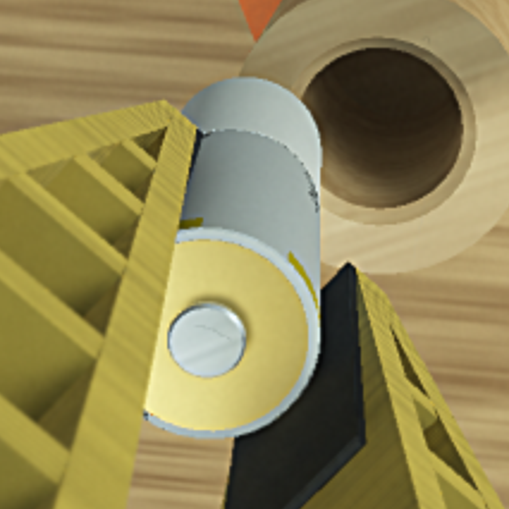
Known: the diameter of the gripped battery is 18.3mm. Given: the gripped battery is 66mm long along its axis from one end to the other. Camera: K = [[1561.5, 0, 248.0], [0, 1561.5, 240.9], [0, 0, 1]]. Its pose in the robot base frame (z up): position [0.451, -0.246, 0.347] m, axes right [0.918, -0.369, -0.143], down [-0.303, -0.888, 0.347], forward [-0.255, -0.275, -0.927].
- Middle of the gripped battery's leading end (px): (245, 151)
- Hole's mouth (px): (377, 133)
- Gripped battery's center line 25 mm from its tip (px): (234, 206)
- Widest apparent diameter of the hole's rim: 169 px
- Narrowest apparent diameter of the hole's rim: 161 px
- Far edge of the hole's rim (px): (349, 207)
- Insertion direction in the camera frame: [0.14, -0.35, 0.93]
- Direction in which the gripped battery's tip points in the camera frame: [0.05, -0.29, 0.96]
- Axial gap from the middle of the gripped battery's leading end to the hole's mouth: 4.9 mm
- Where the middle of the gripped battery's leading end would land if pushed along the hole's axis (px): (251, 139)
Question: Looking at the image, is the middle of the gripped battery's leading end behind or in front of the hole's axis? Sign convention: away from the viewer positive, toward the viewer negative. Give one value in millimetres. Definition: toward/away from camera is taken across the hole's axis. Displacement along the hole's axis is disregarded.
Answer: 6.3
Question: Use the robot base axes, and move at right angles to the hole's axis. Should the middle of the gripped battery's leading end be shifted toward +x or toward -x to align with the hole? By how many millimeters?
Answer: 15.1 mm +x
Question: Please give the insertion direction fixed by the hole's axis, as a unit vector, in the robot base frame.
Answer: [0.00, 0.00, -1.00]
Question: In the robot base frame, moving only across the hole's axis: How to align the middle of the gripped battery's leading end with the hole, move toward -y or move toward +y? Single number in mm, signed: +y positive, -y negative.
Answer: -4.5
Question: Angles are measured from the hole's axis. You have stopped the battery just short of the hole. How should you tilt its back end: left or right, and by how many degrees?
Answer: Left, 4°
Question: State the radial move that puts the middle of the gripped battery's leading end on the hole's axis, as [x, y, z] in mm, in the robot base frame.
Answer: [15.1, -4.5, 0.0]
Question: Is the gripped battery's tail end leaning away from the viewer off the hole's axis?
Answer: No
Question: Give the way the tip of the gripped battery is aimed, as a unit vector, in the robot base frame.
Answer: [-0.12, -0.03, -0.99]
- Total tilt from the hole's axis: 7°
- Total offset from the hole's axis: 15.7 mm
